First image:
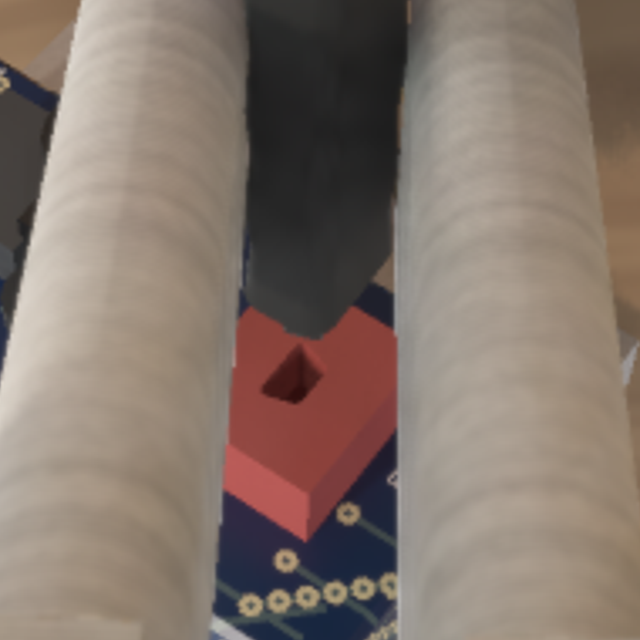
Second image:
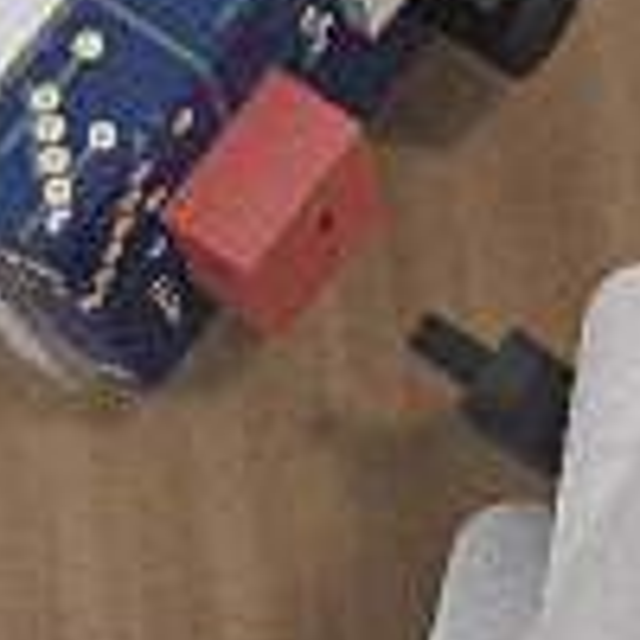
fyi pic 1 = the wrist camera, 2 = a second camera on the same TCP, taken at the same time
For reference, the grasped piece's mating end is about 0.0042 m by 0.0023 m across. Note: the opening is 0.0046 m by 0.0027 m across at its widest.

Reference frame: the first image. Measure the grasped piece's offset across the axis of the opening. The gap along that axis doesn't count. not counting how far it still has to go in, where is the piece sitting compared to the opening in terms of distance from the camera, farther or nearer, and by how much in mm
nearer, 1 mm
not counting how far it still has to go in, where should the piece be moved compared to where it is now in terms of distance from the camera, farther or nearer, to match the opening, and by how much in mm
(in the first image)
farther, 1 mm
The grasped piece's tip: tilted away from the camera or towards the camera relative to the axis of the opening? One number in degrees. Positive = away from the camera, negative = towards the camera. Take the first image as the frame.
0
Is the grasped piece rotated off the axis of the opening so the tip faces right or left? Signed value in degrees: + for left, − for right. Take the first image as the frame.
0
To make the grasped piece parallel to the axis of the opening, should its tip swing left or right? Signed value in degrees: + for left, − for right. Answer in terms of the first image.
0
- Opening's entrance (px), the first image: (296, 376)
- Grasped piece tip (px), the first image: (317, 316)
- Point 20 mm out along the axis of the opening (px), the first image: (301, 189)
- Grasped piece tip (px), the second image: (421, 333)
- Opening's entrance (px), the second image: (320, 238)
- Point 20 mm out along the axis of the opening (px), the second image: (599, 424)
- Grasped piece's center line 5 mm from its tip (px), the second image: (490, 379)
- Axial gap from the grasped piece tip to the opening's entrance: 8 mm
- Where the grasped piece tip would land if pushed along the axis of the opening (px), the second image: (306, 256)
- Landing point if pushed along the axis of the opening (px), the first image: (314, 388)
